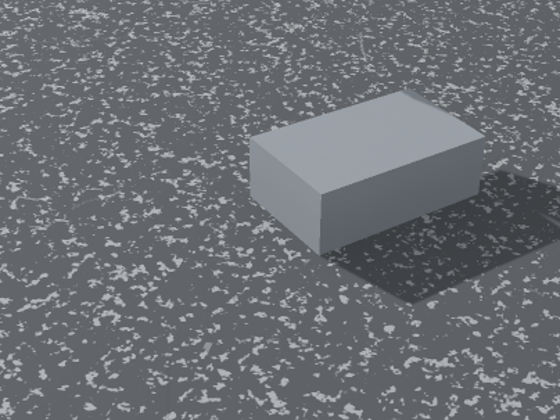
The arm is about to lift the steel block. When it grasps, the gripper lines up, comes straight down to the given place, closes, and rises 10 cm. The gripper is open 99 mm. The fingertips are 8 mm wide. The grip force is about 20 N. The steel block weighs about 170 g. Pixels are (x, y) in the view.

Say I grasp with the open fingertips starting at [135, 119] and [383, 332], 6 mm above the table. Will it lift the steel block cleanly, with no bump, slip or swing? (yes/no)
no
